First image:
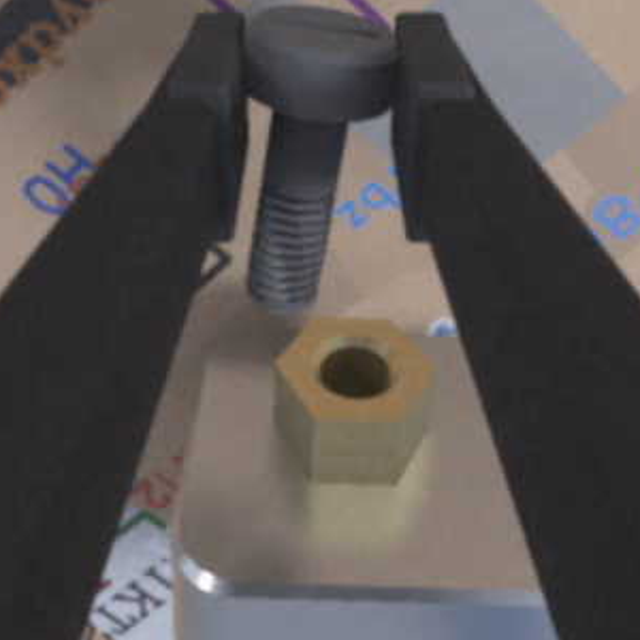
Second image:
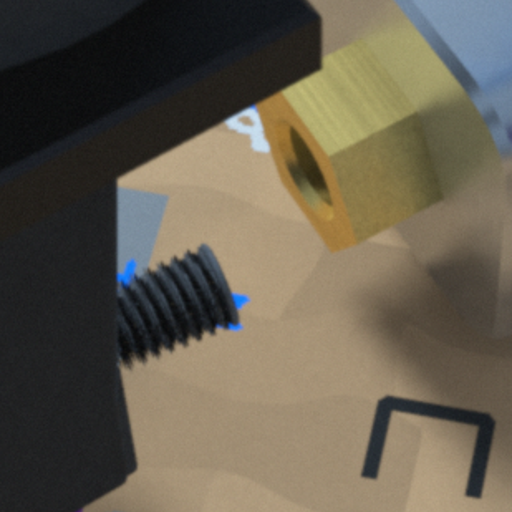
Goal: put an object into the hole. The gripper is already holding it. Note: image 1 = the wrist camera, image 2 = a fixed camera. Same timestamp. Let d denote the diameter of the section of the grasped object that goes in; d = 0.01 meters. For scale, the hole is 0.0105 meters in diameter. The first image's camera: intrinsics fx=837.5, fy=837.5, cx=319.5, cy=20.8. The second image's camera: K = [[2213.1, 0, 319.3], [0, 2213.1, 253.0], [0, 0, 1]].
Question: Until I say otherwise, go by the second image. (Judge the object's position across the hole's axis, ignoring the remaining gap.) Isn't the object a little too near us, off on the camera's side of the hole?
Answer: Yes

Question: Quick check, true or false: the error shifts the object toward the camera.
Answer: True

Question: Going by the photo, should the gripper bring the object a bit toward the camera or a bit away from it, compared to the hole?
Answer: A bit away from the camera, 10.0 mm.

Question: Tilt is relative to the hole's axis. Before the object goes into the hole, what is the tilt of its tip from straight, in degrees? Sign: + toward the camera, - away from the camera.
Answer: +6°

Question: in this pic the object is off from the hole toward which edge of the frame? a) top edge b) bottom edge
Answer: b

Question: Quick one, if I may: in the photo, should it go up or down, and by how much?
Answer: Up, 7.1 mm

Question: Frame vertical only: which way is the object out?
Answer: Toward the bottom

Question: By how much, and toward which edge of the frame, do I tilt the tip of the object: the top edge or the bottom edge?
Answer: 5° toward the top edge

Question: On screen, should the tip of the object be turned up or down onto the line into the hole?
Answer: up

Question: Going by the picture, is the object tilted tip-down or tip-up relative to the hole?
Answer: tip-down
